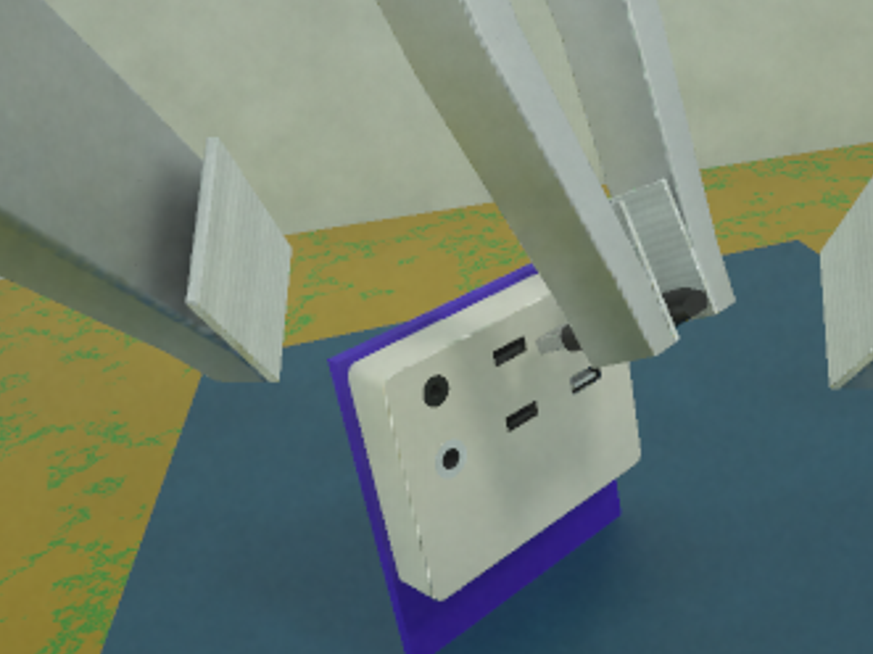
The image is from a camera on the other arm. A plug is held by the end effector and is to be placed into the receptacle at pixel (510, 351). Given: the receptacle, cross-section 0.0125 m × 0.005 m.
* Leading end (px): [550, 339]
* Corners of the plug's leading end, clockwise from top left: [533, 340], [560, 324], [566, 338], [539, 354]
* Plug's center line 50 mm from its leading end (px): [686, 306]
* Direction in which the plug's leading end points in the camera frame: [-0.65, 0.17, 0.74]
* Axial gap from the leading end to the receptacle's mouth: 8 mm
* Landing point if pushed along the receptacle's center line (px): [532, 334]
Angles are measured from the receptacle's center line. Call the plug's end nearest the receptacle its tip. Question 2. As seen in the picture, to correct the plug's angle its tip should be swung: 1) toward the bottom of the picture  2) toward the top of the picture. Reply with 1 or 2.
2
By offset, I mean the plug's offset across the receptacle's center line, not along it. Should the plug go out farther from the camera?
No
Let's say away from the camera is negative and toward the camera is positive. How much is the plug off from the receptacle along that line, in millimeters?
-7 mm
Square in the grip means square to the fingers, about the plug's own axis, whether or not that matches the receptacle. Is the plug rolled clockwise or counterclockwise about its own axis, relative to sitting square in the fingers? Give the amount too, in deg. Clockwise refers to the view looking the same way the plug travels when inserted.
Clockwise, 0.2°
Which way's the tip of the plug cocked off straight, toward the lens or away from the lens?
Away
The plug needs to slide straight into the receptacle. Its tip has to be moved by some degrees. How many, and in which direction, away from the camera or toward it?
7.2 degrees, toward the camera.
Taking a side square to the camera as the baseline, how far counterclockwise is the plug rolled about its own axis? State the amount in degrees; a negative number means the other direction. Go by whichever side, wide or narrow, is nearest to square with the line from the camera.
+12.4
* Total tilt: 20.0°
